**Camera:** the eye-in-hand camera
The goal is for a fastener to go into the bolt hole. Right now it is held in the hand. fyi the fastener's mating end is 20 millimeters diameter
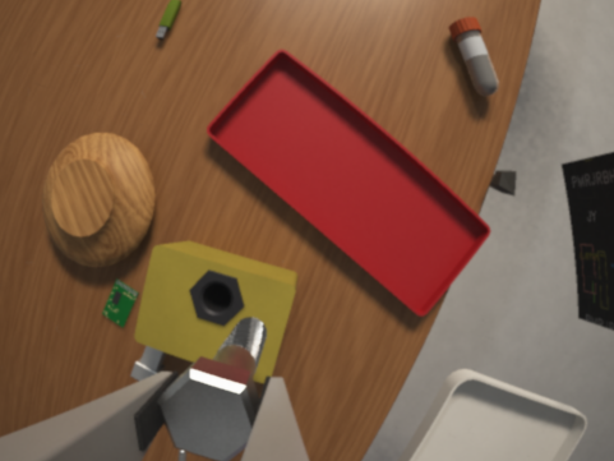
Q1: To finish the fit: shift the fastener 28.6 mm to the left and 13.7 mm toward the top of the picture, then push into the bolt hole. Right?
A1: Yes. It's already straight, so go ahead.
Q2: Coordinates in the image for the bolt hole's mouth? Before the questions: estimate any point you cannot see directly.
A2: (216, 298)
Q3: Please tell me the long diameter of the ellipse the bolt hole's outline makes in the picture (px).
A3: 30 px
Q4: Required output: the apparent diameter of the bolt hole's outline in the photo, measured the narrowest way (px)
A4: 28 px
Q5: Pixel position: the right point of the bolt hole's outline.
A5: (230, 298)
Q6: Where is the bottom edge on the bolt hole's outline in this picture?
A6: (216, 312)
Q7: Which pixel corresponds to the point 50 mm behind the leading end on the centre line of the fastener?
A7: (238, 358)
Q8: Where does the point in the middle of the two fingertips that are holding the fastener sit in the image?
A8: (222, 389)
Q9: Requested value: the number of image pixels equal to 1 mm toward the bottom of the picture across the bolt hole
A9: 1.4
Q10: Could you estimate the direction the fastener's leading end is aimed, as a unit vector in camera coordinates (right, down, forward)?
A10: [-0.01, 0.01, 1.00]
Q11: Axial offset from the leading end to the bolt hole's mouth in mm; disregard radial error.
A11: Hard to tell at this size: about 21 to 49 mm. A closer look would help.
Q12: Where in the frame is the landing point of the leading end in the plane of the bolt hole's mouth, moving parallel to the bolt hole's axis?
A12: (257, 318)
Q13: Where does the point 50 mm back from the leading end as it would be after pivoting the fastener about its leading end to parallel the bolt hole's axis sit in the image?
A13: (236, 359)
